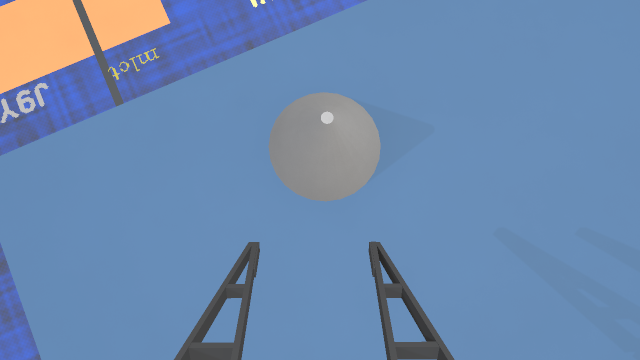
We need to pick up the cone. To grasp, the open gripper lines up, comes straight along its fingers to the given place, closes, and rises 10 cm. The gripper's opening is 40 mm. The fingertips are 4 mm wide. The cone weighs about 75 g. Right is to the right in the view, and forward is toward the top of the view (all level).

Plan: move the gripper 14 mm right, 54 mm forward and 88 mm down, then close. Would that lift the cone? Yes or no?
No

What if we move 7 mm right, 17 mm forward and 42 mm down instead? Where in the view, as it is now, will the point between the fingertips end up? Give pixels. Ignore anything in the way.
(329, 212)

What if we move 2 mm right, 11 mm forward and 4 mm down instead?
(320, 217)

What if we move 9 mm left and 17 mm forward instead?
(291, 199)

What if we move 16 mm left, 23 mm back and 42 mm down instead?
(278, 301)

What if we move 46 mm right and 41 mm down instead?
(415, 249)

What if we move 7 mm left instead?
(295, 246)

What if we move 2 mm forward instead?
(314, 239)

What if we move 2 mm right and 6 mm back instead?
(319, 262)
